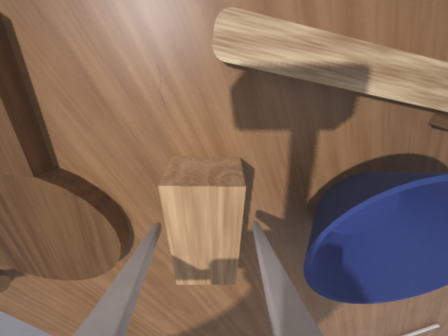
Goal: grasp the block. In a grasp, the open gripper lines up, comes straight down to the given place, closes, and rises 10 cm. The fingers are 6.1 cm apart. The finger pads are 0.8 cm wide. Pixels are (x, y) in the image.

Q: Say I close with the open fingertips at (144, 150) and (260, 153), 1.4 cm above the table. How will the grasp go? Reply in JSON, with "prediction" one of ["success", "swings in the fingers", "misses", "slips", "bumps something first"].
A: {"prediction": "misses"}
